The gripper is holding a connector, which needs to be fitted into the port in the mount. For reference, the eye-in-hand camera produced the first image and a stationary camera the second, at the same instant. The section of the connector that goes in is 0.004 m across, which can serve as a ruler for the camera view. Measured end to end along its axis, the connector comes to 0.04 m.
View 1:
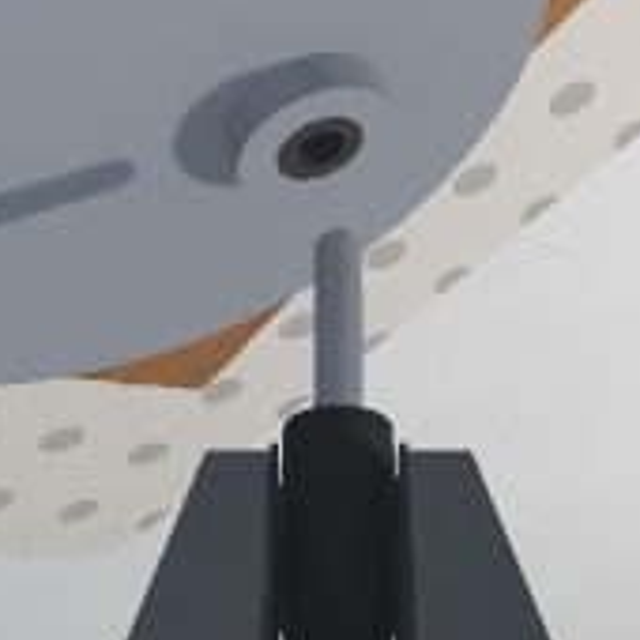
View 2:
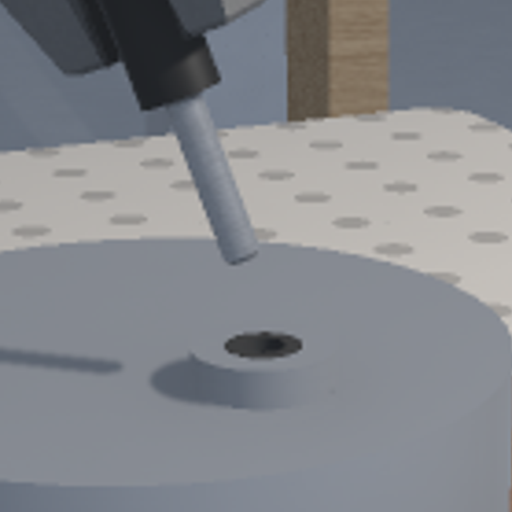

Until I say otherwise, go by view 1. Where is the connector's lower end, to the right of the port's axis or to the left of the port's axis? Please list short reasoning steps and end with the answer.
Tip at [338, 239], port at [320, 148]
Gap along the axis ≈ 9.4 mm
Pushed straight in, it lands at [301, 158]
Its miss has a component of 20.9 px to the left
Scale that way ≈ 11.23 px/mm
Offset = 20.9 / 11.23 = 1.9 mm
Final answer: Left
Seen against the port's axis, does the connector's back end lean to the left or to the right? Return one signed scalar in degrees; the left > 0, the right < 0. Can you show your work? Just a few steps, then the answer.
Tip at [338, 239]
30 mm back along its center line: [338, 577]
If it were straight, that would be at [481, 548]
The difference has a component of 140.6 px to the left
At about 13.45 px/mm, that's 140.6 / 13.45 = 10.5 mm
Its back end leans asin(10.5 / 30) = 20° that way, so its tip points to the right
Final answer: +20
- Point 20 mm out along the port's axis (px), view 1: [405, 329]
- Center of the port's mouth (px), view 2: [263, 345]
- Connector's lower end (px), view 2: [244, 259]
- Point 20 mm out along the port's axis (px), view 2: [261, 159]
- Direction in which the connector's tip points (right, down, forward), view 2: [0.35, 0.91, 0.23]
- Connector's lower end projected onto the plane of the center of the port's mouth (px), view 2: [245, 345]
